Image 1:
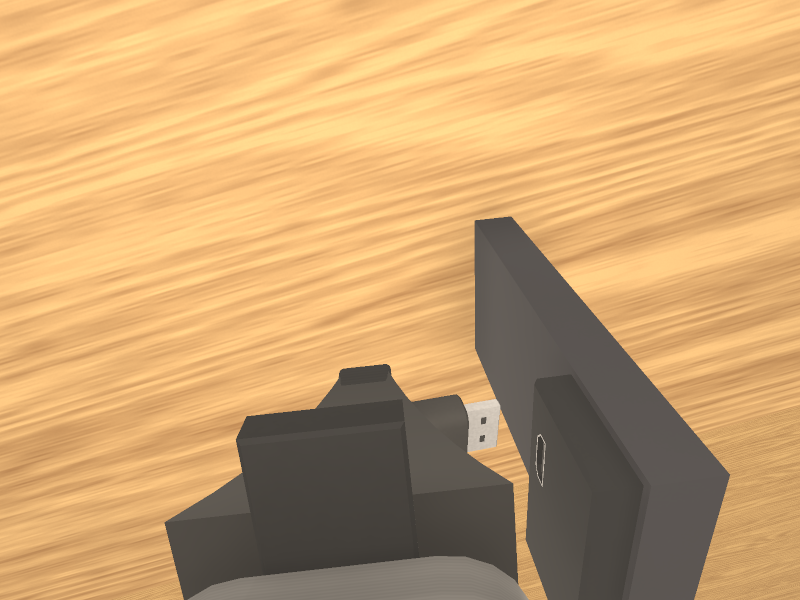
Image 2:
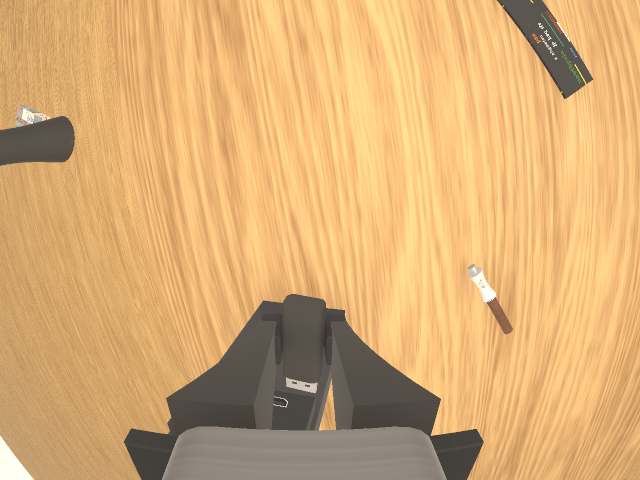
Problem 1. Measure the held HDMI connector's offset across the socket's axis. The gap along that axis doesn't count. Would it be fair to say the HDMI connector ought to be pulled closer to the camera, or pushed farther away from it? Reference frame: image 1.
pushed
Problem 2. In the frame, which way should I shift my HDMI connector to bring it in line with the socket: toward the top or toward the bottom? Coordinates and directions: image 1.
bottom
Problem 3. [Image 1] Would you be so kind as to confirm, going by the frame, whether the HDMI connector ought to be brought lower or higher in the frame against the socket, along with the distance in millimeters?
Lower, 10.9 mm
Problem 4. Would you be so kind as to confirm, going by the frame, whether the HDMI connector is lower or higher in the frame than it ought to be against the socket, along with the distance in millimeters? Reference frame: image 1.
Higher, 10.9 mm
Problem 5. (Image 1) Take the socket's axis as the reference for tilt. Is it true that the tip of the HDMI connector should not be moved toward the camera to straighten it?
No
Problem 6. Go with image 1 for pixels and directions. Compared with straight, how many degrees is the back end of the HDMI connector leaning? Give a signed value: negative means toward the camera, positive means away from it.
-6°
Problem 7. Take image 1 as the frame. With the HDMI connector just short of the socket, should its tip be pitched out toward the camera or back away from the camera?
Out toward the camera
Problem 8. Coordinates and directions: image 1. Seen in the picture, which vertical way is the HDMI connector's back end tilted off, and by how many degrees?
Down, 3°
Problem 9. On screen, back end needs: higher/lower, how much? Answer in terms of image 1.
Higher, 3°
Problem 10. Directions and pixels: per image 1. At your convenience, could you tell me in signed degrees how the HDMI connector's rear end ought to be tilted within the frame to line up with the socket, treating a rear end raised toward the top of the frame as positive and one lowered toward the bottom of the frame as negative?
+3°
